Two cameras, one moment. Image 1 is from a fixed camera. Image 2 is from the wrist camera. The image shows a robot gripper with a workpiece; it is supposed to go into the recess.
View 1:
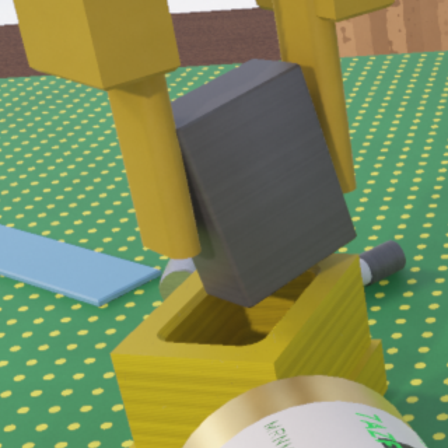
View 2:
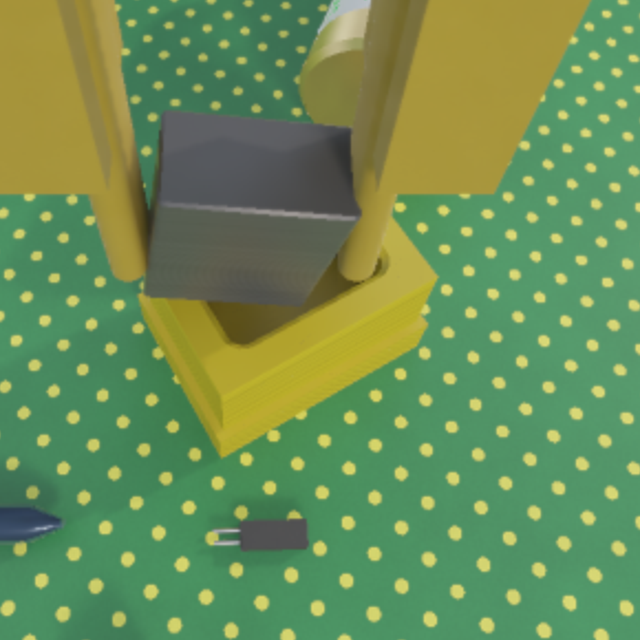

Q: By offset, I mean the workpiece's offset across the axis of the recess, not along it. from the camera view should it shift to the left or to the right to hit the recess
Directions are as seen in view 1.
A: to the left

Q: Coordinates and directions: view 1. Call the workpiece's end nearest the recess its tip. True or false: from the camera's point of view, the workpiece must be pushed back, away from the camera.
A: False

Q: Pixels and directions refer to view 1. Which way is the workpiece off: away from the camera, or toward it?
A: away

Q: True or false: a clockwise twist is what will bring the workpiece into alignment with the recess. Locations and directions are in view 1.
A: False

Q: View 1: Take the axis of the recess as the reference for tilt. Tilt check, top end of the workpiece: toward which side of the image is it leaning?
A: Left
